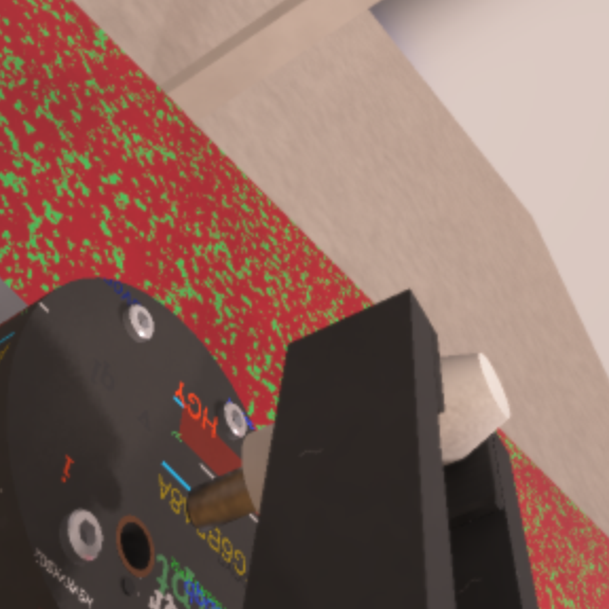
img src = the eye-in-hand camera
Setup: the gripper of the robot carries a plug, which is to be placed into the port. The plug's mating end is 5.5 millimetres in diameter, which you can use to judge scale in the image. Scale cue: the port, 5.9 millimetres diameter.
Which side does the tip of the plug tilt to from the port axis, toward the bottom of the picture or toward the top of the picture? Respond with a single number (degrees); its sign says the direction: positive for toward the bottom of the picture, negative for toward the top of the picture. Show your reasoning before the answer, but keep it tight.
Tip at x=194, y=511
30 mm back along its center line: x=399, y=425
If it were straight, that would be at x=386, y=407
The difference has a component of 21.2 px toward the bottom of the picture
At about 8.88 px/mm, that's 21.2 / 8.88 = 2.4 mm
Its rear end leans asin(2.4 / 30) = 5° that way, so its tip points toward the top of the picture
So: -5
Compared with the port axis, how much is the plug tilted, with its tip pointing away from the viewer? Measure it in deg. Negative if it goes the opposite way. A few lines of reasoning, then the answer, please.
If it were straight, the plug would be seen about 58° from end-on
It's seen about 61° from end-on
Its rear end leans 61 - 58 = 3° away from the viewer, so its tip points toward the viewer
So: -3
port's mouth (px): x=135, y=545
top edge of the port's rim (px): x=127, y=522
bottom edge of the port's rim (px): x=144, y=569
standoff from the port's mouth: 9.0 mm
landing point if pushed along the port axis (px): x=140, y=540
